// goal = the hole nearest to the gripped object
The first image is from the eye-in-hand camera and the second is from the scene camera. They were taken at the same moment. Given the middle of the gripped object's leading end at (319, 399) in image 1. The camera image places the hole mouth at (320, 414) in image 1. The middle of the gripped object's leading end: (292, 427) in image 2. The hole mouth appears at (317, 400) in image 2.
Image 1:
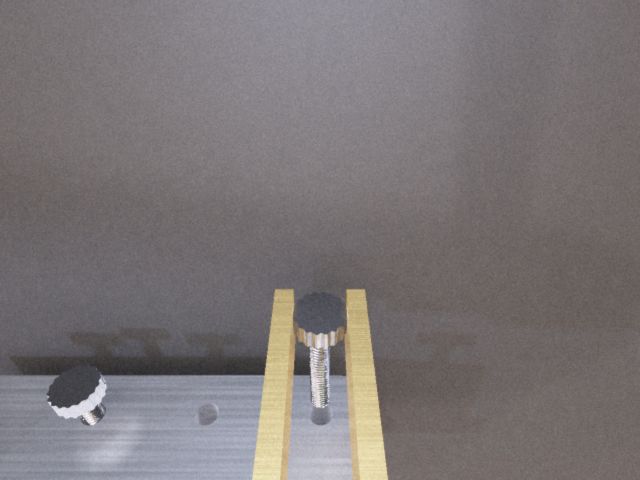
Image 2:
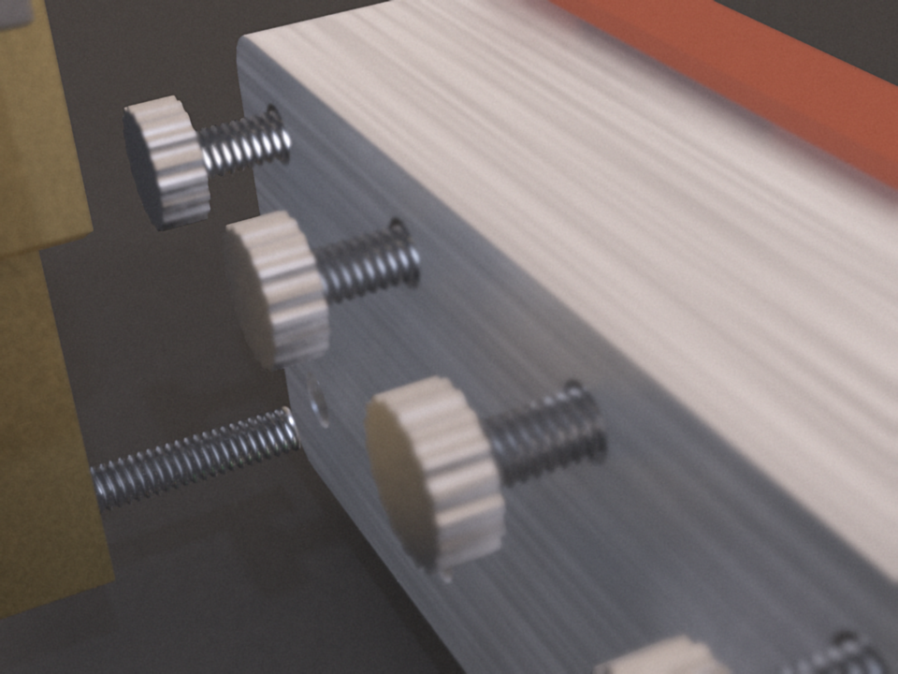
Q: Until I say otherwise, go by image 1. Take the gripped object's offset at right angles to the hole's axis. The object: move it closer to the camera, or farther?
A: Closer

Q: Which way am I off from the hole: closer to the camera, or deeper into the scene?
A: Deeper into the scene.

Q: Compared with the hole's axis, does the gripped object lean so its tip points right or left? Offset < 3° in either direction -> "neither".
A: neither

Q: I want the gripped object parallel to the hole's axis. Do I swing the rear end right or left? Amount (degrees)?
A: 0°

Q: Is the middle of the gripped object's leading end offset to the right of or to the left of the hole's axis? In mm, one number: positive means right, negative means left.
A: -0.3
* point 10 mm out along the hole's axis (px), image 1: (320, 397)
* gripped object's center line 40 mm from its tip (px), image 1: (319, 315)
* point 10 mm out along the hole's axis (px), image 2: (242, 423)
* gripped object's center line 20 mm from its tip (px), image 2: (139, 476)
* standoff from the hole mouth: 3.9 mm
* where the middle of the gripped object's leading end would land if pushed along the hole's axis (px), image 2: (320, 418)
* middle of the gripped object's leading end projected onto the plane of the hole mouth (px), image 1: (319, 406)
